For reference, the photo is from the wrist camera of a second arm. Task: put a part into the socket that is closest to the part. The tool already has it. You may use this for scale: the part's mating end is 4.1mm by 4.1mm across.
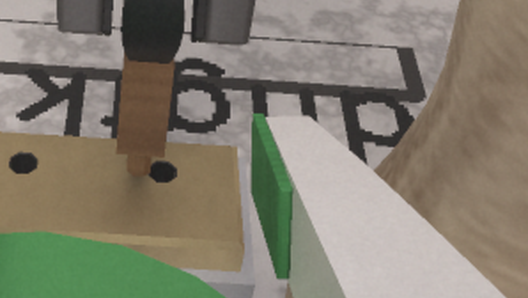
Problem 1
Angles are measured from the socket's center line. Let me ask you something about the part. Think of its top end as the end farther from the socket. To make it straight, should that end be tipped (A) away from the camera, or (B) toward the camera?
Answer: B
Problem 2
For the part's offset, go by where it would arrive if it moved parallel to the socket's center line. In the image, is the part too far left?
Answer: Yes
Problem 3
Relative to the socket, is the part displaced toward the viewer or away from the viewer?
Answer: Toward the viewer
